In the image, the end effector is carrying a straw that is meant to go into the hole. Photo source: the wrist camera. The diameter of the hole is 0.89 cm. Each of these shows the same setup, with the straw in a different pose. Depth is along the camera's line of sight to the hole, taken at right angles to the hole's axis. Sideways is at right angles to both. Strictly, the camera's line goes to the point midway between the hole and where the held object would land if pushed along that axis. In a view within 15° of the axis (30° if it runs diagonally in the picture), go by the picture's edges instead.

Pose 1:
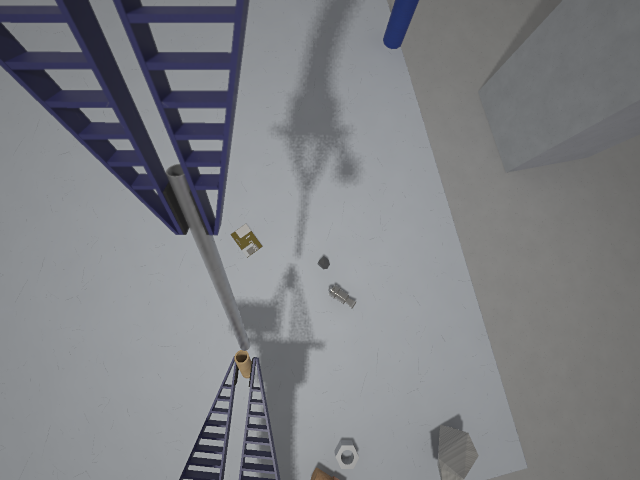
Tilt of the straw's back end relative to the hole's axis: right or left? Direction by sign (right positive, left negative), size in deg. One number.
0
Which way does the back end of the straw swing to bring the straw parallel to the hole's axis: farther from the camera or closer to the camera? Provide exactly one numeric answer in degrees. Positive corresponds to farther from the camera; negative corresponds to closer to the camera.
0
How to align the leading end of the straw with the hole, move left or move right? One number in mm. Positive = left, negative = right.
5.5
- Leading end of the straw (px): (245, 345)
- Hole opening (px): (241, 356)

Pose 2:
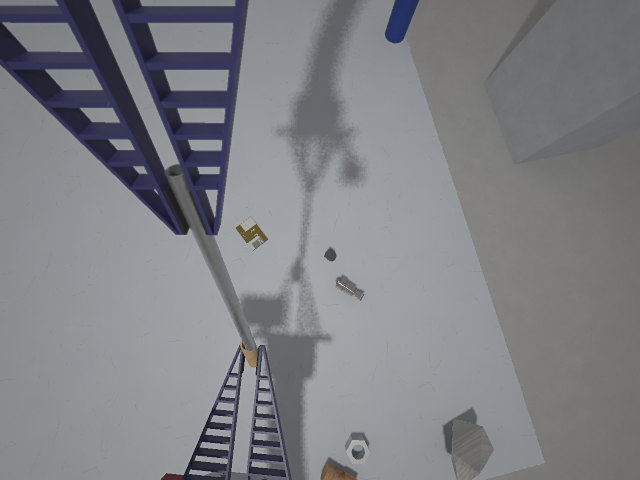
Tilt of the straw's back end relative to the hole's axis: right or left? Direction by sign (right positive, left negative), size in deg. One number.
0
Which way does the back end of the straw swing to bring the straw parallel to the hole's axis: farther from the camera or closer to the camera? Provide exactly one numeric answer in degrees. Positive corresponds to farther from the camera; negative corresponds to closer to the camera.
0
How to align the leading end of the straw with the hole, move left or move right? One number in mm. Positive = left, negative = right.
1.3
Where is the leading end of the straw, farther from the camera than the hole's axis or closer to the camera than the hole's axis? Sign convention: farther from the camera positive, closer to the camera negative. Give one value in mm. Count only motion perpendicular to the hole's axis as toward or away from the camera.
-6.3
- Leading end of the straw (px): (250, 345)
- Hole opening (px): (247, 343)

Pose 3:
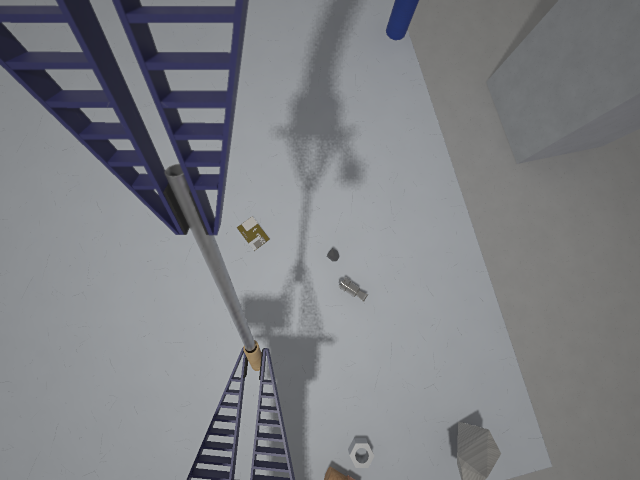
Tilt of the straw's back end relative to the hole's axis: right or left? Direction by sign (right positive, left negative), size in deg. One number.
0
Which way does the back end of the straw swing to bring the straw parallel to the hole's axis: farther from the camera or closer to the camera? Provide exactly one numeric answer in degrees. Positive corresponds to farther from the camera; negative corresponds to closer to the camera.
0
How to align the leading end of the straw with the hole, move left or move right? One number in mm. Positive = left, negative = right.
0.0
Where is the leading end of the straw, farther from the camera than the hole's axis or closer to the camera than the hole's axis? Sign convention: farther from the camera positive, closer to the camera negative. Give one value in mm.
0.0
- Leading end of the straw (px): (250, 345)
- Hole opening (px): (250, 347)

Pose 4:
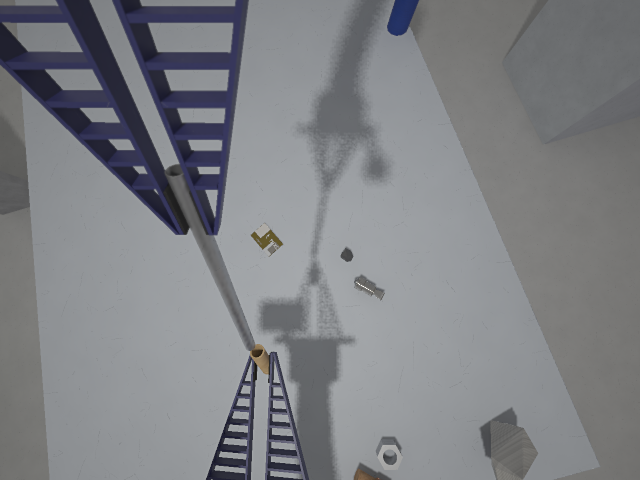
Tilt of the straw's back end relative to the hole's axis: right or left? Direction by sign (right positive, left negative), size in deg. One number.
7
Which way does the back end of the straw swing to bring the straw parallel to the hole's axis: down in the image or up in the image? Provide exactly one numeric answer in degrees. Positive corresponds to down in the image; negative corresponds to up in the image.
0
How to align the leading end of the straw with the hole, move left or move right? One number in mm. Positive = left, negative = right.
-2.2
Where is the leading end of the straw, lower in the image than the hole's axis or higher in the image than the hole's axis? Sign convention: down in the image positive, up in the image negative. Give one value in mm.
-0.2
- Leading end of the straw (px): (250, 345)
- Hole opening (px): (257, 351)

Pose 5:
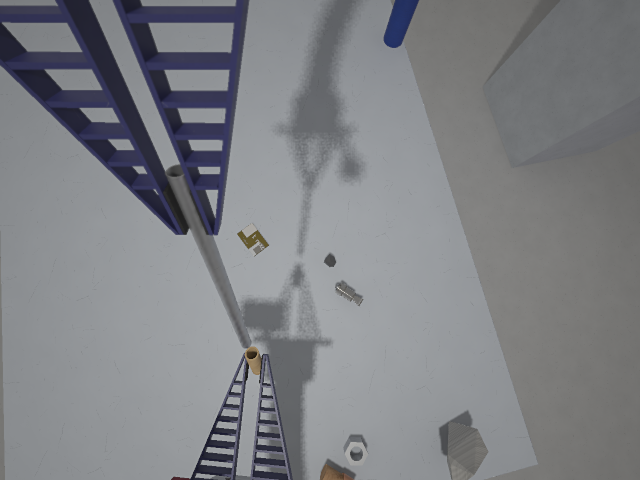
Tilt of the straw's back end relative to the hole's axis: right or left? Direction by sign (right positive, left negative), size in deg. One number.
1
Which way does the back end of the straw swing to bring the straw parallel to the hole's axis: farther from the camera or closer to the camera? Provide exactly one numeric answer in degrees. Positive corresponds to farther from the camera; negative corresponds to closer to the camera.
1
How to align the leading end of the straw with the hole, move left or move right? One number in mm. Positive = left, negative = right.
-0.8
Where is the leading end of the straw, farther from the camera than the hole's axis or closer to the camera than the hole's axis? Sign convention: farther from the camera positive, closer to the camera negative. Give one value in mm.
-1.2
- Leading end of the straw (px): (246, 343)
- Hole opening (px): (251, 353)

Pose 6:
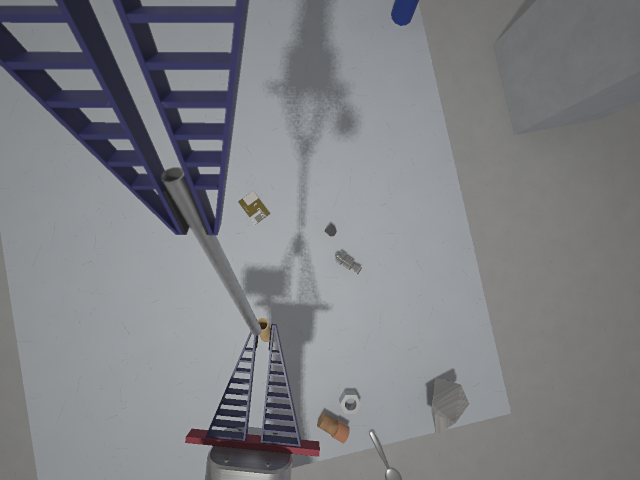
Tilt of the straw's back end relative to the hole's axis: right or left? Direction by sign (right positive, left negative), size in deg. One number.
-1
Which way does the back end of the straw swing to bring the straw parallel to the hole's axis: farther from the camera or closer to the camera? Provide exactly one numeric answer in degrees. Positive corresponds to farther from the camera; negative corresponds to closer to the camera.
-4
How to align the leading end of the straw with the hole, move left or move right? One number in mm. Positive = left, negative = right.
-5.8
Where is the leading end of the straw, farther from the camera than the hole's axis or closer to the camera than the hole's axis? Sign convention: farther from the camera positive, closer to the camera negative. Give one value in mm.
-10.6
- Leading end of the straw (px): (256, 330)
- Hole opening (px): (262, 324)

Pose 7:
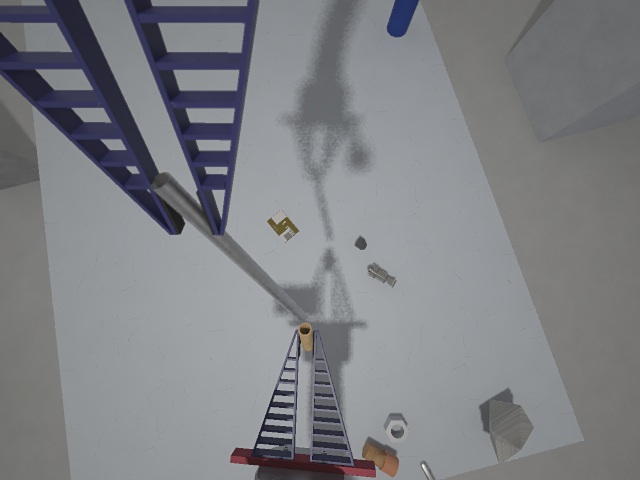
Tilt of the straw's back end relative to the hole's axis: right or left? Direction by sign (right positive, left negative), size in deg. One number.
-13
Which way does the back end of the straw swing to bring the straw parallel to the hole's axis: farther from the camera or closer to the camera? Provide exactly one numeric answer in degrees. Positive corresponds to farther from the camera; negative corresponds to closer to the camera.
4
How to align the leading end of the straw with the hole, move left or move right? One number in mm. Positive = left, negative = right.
0.2
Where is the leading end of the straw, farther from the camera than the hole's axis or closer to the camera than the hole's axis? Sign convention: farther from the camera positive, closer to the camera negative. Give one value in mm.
0.1
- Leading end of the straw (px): (302, 317)
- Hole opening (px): (304, 329)

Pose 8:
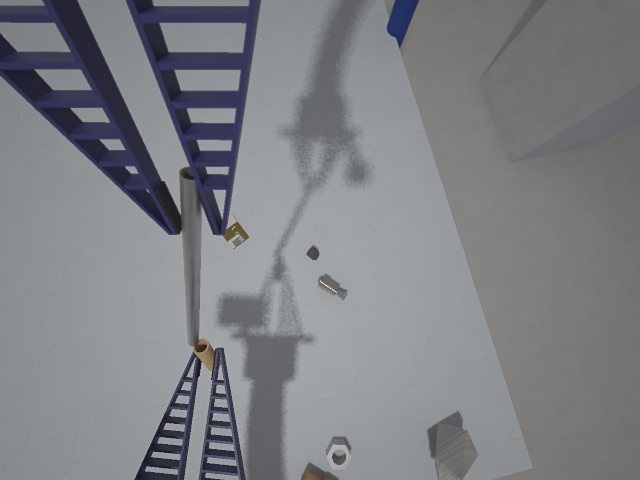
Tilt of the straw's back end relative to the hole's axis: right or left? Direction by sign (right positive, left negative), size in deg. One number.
17
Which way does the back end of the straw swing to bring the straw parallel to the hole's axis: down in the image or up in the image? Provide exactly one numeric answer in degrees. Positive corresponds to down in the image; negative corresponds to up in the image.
-1
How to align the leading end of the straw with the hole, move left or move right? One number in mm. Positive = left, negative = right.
-6.0
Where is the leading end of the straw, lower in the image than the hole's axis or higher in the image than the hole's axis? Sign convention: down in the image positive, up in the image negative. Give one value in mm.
-3.3
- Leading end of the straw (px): (193, 341)
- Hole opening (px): (200, 346)
